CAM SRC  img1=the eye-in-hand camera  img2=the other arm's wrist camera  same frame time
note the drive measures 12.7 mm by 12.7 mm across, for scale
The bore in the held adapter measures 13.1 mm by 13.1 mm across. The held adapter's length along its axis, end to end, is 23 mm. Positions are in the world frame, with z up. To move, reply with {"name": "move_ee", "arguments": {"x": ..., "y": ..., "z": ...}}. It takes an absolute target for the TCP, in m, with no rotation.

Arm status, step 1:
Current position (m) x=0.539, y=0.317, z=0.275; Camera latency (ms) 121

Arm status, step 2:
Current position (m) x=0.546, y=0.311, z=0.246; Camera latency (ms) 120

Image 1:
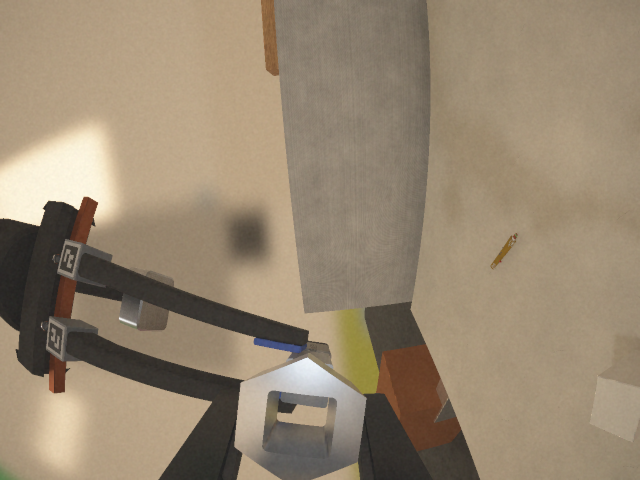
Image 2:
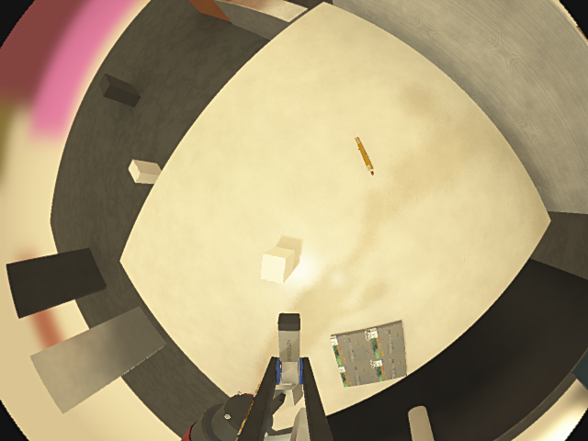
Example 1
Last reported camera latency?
120 ms
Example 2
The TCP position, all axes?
x=0.546, y=0.311, z=0.246
